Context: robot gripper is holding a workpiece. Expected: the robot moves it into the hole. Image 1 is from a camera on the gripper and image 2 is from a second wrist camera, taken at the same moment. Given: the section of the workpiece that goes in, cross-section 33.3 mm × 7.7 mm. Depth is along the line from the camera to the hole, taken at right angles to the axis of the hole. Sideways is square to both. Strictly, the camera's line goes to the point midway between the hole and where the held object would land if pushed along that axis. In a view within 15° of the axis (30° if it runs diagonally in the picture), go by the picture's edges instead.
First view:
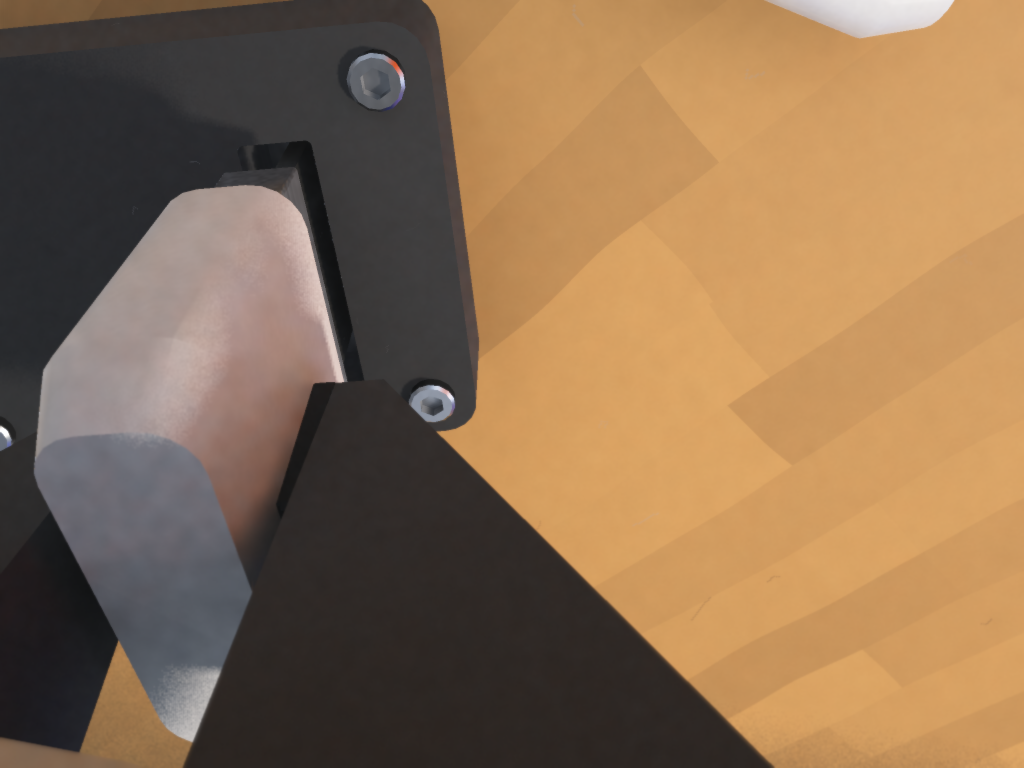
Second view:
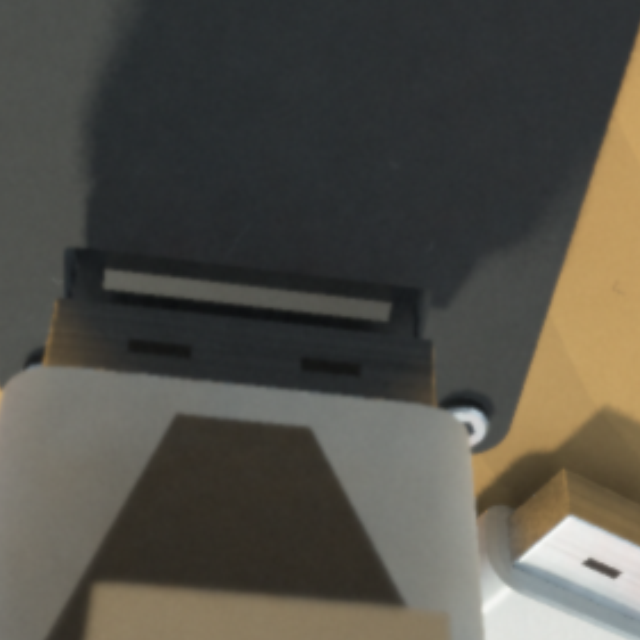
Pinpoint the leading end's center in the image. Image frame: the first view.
(296, 311)
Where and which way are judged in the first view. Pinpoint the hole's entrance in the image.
(307, 282)
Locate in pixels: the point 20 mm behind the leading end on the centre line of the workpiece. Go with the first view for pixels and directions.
(255, 419)
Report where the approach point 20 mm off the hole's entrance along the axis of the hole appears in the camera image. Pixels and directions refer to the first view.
(271, 379)
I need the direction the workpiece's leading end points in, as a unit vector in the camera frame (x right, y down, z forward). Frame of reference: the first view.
[0.00, -0.58, 0.82]
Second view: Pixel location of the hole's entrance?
(248, 301)
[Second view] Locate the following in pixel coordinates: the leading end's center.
(244, 348)
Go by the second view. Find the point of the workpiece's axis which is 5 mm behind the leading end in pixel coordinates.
(242, 387)
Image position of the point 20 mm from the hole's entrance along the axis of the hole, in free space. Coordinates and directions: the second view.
(237, 458)
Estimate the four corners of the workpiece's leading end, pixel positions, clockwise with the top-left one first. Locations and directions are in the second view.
(55, 295), (434, 338), (418, 398), (55, 359)
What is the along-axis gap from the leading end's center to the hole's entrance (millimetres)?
7
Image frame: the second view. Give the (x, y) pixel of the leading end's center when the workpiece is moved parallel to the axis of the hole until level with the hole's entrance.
(248, 301)
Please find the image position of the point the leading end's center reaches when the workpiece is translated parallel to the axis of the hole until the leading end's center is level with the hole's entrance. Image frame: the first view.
(307, 283)
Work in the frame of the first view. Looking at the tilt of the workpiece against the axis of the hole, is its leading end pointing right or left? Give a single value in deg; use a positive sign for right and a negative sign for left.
0.0
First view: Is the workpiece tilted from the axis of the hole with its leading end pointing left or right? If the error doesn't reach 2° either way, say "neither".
neither
